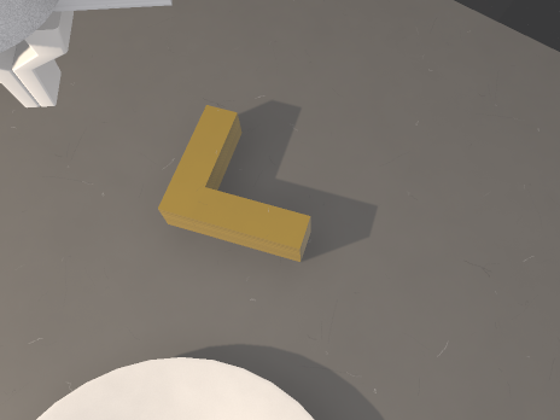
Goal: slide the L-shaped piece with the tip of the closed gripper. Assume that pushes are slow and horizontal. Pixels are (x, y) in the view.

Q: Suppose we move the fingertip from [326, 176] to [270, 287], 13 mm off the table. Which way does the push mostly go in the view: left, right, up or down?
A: down

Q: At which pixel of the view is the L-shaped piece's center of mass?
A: [225, 193]

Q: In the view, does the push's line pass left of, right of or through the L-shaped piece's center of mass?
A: Right of it

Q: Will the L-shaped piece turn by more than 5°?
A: Yes
